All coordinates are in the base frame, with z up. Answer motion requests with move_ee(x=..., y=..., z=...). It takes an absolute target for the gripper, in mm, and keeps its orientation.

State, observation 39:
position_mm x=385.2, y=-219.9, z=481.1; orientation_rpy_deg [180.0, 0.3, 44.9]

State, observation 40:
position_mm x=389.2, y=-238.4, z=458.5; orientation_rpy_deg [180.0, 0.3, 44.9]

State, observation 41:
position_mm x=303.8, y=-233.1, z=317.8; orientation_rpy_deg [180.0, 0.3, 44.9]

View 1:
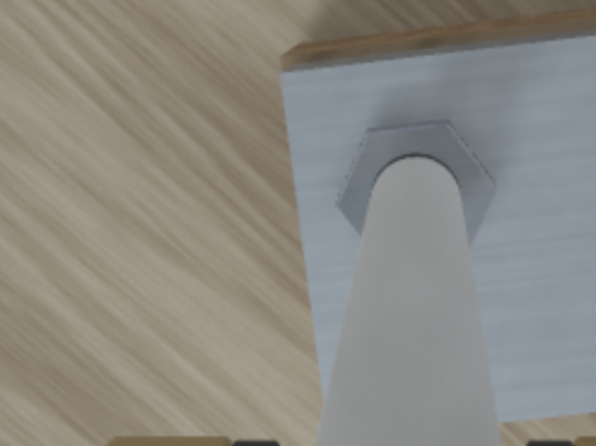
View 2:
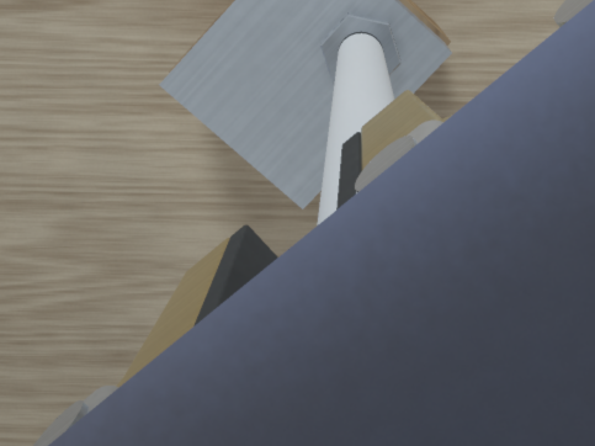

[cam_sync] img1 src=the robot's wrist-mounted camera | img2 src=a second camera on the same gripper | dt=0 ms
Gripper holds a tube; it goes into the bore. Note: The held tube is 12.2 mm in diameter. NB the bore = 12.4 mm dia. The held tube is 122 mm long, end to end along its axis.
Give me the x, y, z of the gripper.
x=303.8, y=-233.1, z=317.8
